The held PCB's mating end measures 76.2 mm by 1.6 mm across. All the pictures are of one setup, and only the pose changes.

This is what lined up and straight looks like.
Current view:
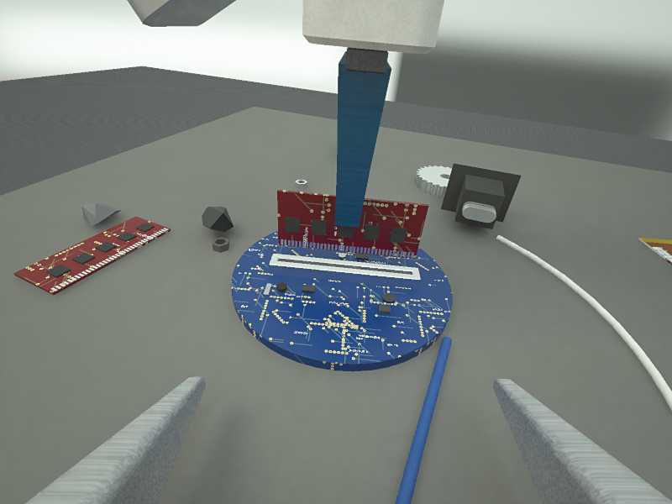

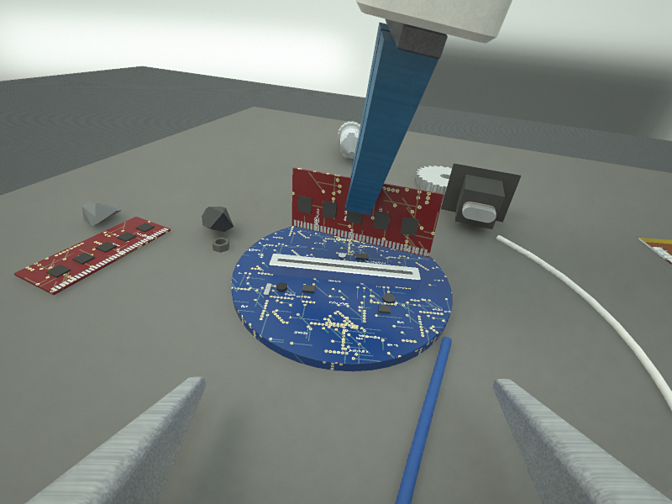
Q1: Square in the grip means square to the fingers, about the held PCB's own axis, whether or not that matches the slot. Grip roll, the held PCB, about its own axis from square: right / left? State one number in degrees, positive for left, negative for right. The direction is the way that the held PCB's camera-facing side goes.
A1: 17.4
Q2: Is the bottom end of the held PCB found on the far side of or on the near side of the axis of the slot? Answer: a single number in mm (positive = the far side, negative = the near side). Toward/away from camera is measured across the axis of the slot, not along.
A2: -3.5
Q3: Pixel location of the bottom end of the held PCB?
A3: (356, 240)
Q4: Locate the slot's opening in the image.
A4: (345, 265)

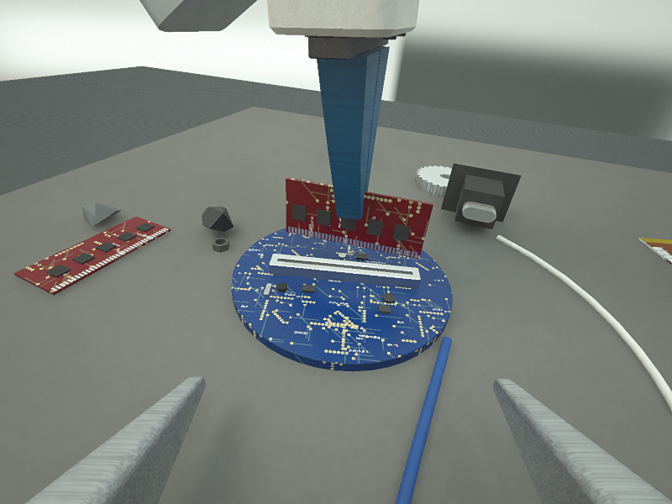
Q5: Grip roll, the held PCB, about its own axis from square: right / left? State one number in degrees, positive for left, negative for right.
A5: 0.0
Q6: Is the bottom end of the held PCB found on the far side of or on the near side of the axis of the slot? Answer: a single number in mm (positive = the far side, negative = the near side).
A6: 3.1
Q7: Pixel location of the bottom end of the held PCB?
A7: (350, 244)
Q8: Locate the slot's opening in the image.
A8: (345, 265)

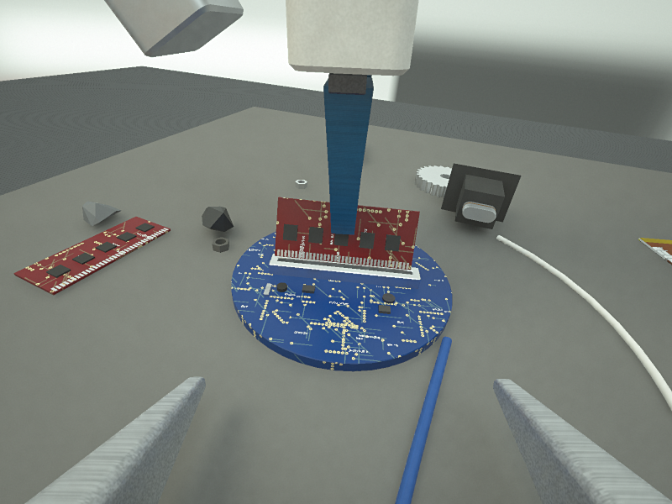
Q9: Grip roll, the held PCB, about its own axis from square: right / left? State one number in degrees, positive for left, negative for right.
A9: 0.0
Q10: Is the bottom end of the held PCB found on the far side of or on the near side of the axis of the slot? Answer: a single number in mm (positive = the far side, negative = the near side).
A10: -2.7
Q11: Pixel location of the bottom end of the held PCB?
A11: (342, 262)
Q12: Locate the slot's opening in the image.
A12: (345, 265)

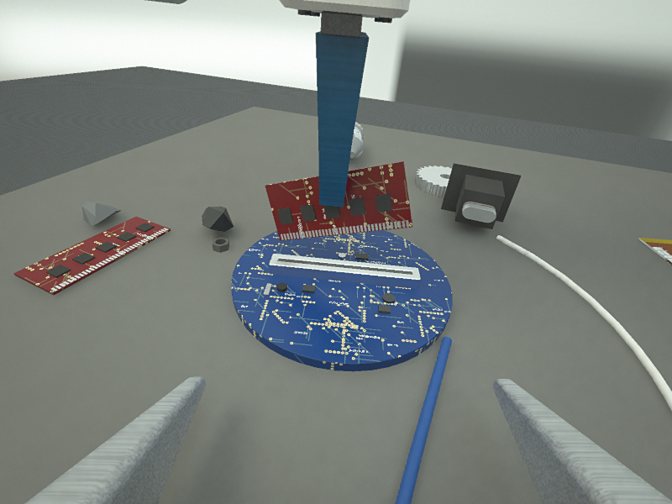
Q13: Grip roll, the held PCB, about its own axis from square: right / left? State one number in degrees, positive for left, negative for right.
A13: 12.5
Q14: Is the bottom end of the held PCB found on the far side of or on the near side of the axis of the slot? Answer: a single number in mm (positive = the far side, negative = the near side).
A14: 1.4
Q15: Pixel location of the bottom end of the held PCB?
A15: (341, 234)
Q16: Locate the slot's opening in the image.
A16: (345, 265)

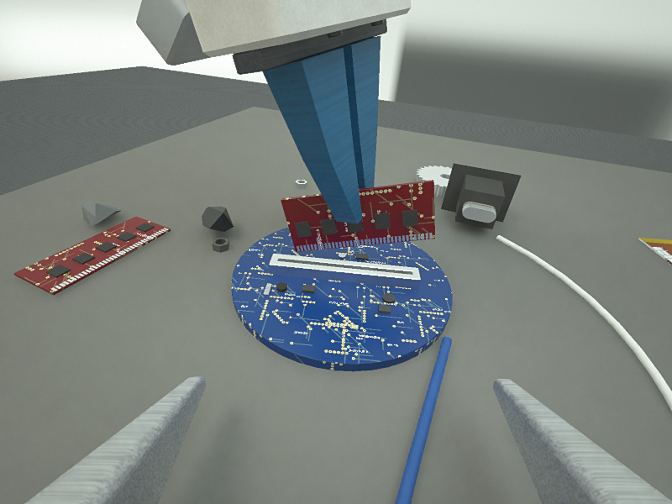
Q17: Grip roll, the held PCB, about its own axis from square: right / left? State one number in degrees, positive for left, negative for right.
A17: -24.9
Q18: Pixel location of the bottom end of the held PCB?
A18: (362, 244)
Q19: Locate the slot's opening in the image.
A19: (345, 265)

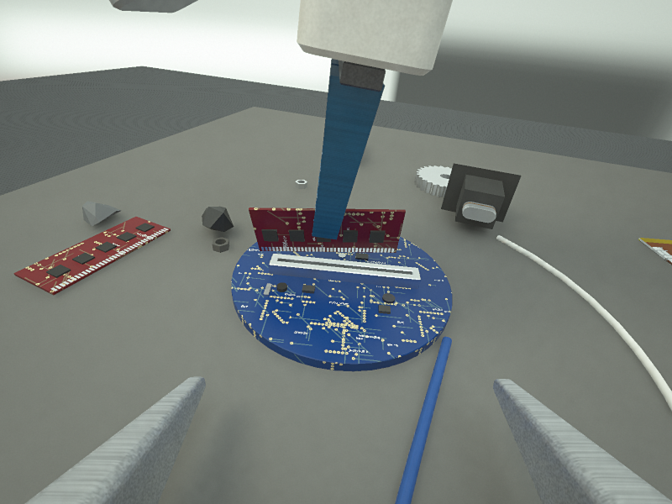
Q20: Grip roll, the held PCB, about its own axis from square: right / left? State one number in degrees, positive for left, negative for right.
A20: 0.6
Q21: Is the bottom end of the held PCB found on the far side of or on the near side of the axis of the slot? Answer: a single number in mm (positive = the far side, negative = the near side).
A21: 1.0
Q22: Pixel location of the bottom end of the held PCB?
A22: (327, 250)
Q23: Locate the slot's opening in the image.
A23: (345, 265)

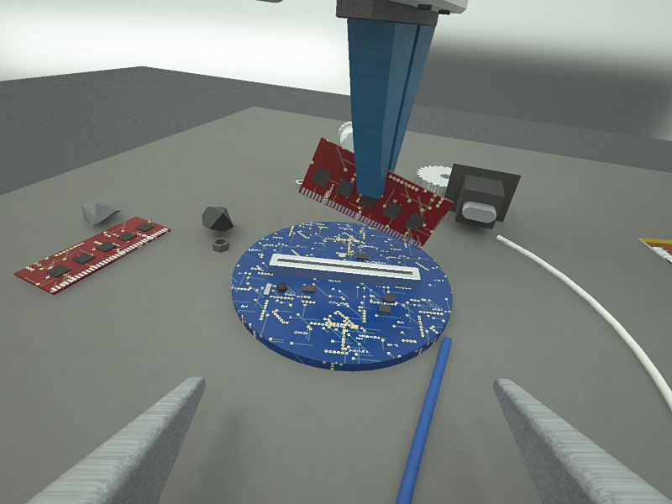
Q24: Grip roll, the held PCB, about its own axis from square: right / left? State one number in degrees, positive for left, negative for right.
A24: -17.0
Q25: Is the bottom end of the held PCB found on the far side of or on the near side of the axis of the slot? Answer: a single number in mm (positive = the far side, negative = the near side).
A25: 12.0
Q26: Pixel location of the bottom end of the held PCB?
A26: (360, 221)
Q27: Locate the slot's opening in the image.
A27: (345, 265)
